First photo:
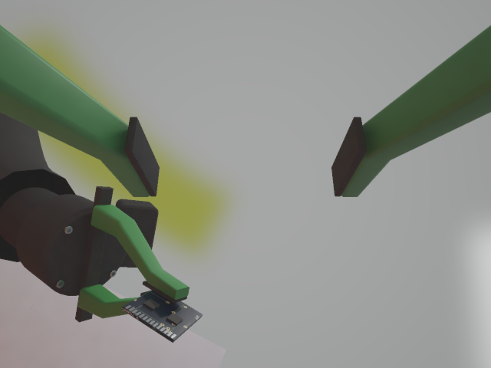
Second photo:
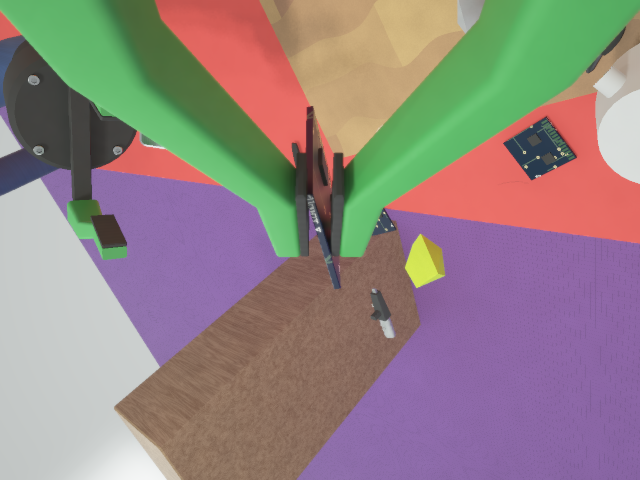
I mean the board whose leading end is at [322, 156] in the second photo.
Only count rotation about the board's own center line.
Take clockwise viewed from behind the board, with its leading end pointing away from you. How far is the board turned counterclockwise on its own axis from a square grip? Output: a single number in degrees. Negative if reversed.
11.9
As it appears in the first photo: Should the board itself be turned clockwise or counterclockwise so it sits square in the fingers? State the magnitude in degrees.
counterclockwise, 11.9 deg
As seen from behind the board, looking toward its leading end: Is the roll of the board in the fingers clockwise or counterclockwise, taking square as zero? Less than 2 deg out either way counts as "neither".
counterclockwise
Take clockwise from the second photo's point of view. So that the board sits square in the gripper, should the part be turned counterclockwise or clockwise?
clockwise
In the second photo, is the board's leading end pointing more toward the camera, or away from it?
away
